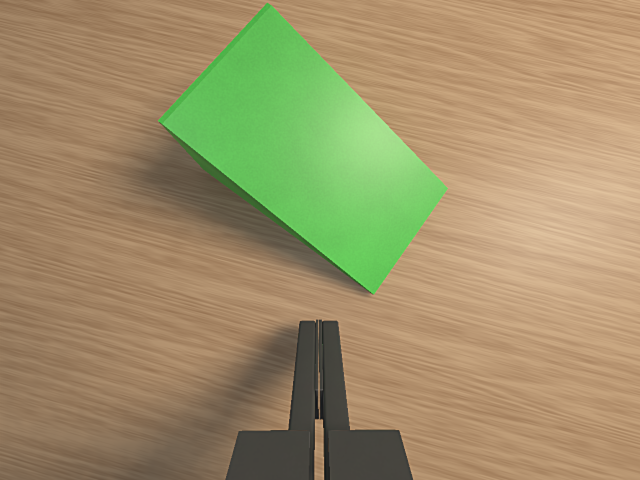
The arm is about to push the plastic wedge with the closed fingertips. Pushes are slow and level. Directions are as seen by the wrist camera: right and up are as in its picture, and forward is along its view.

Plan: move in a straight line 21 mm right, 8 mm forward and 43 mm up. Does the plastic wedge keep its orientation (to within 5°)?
No.

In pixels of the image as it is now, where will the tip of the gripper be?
[367, 225]

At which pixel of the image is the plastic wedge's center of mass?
[298, 149]

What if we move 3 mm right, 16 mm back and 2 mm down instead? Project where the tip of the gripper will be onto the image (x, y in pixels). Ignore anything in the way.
[327, 350]
